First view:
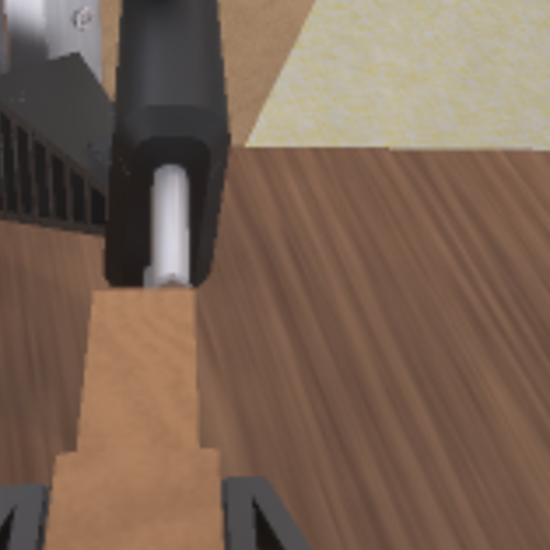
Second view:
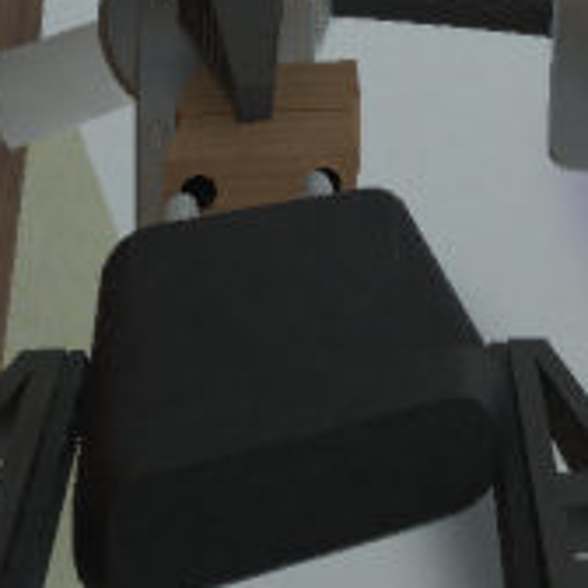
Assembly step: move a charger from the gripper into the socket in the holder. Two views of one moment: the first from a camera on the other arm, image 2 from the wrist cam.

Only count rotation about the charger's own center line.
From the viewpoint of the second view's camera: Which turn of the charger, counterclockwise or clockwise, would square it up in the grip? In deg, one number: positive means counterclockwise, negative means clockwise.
-5
